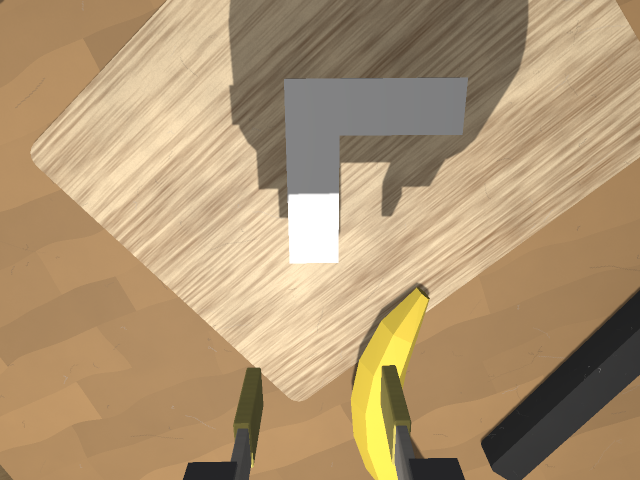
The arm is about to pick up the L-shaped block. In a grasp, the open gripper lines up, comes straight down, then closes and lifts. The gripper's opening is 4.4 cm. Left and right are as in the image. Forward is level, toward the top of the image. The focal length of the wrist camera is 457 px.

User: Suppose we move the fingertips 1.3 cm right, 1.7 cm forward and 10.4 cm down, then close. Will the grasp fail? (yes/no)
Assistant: yes

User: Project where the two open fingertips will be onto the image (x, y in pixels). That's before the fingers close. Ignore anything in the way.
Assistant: (303, 245) and (380, 244)

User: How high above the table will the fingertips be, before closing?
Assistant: 1.8 cm
